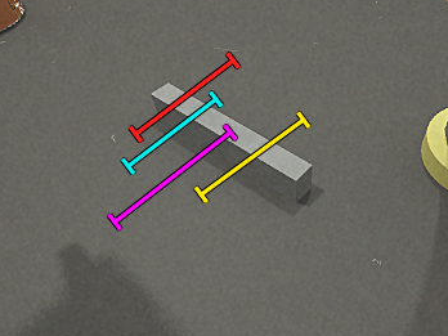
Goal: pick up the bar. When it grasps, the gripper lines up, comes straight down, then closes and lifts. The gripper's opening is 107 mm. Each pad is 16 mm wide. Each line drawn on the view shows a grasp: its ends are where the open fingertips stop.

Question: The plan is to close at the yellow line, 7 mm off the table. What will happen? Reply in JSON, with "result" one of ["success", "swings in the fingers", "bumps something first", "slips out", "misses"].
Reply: {"result": "success"}
